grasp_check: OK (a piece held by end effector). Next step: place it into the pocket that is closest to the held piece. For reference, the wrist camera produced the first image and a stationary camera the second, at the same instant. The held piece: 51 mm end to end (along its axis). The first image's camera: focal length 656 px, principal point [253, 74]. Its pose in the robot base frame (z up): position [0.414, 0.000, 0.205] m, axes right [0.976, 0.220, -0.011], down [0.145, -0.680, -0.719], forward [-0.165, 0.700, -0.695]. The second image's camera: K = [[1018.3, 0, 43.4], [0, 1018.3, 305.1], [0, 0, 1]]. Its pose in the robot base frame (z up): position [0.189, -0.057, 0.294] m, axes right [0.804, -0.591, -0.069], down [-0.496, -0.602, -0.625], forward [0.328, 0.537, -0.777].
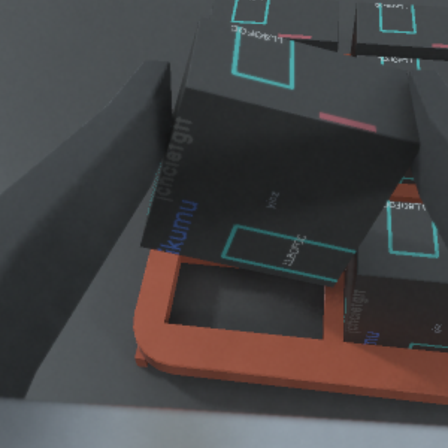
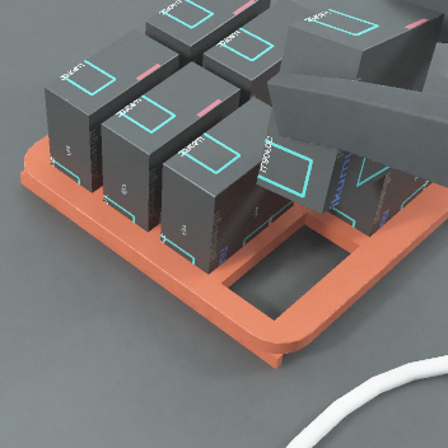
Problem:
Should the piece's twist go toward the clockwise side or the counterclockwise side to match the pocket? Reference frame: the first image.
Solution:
clockwise
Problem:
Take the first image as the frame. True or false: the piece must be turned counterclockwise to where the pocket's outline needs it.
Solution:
False
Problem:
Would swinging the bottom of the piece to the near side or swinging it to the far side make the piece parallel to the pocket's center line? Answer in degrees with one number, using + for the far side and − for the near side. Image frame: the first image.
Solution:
+4
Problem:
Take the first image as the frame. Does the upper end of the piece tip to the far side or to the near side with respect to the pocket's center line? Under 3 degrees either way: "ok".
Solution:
far side
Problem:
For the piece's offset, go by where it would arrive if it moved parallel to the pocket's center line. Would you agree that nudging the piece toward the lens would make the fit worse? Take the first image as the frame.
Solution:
Yes
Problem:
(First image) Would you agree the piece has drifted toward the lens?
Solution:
Yes
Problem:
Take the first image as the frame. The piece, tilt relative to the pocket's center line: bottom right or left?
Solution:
left
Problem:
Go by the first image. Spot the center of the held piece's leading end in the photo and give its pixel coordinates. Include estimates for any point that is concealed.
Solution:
[241, 228]
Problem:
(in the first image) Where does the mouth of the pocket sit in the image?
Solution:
[247, 293]
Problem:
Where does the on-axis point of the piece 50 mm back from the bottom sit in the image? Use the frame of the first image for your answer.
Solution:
[304, 82]
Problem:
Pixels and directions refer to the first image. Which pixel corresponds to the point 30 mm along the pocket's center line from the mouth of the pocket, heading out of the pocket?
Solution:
[245, 242]
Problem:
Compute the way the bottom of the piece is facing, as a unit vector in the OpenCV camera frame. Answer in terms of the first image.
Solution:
[-0.27, 0.75, 0.61]
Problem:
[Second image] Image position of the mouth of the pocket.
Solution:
[291, 264]
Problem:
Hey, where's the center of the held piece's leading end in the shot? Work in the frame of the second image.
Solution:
[329, 175]
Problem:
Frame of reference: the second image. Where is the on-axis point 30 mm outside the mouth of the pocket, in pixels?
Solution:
[301, 205]
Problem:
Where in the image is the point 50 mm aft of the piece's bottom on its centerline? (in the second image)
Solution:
[368, 23]
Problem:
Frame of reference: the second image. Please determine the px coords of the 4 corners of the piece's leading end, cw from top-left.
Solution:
[256, 184], [337, 141], [399, 166], [321, 214]
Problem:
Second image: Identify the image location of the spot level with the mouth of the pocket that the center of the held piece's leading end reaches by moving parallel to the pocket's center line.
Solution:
[309, 275]
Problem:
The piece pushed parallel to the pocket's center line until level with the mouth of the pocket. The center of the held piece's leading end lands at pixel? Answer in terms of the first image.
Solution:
[245, 318]
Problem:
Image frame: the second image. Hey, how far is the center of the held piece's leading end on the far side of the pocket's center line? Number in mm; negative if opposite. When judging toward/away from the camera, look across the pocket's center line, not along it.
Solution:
-4
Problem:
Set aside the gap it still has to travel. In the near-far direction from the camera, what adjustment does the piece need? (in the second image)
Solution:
Move it farther from the camera.
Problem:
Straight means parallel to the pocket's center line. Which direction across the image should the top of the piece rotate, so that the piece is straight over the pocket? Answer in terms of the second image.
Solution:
Left
